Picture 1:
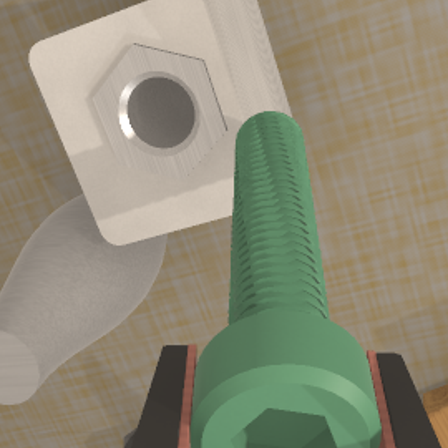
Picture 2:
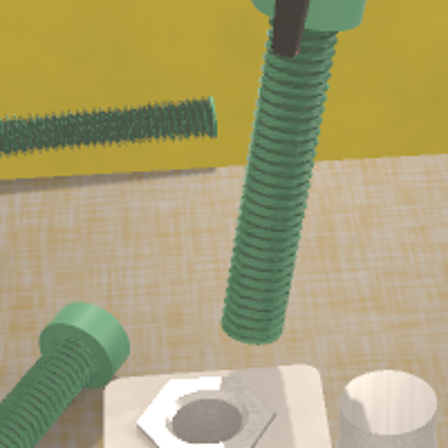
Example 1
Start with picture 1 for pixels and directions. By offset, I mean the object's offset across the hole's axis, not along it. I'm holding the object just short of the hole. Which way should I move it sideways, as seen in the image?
Left.

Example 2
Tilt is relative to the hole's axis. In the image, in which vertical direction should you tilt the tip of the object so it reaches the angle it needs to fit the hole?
Down

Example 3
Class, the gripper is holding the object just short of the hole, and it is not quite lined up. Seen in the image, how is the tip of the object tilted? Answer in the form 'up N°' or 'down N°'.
up 9°

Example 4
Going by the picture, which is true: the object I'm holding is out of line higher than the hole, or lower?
lower

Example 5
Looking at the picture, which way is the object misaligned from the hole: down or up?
Down

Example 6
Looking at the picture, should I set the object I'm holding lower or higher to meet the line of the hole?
higher

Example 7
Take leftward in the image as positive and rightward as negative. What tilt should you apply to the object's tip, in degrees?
-10°

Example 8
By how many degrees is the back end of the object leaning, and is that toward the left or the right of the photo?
10°, toward the right.
